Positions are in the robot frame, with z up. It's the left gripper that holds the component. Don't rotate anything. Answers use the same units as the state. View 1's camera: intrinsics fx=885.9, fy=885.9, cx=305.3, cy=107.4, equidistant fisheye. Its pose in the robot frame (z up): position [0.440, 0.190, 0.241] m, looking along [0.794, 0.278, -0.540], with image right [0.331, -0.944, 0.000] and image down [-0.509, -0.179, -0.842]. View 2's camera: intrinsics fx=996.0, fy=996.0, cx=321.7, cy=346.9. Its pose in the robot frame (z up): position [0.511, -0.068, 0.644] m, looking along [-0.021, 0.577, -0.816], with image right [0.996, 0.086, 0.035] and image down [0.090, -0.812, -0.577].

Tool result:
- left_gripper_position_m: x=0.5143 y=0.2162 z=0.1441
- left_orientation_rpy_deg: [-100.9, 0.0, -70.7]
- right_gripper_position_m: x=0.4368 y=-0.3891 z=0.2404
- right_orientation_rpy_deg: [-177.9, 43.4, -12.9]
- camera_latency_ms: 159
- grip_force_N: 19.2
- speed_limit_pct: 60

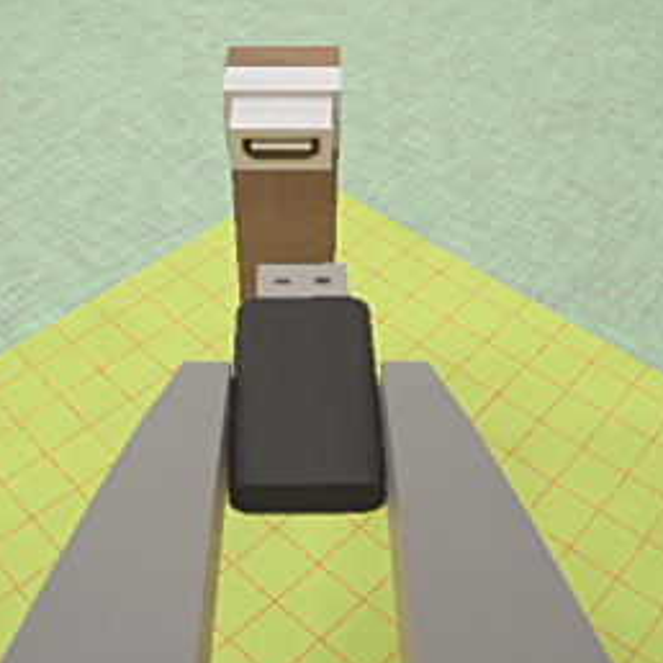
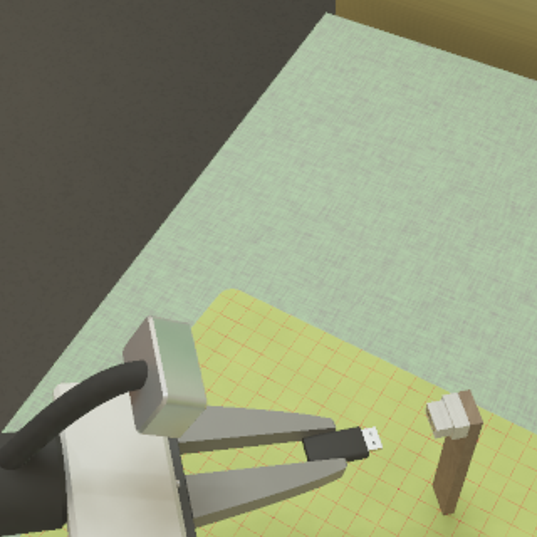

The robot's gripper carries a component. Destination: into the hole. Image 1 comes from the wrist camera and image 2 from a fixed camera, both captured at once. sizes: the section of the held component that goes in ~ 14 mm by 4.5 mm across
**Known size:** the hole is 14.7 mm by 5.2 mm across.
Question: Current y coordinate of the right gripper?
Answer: -0.3891 m
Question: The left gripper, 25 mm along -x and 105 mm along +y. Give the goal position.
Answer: x=0.4893 y=0.3212 z=0.1441
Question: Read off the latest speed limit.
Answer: 60%
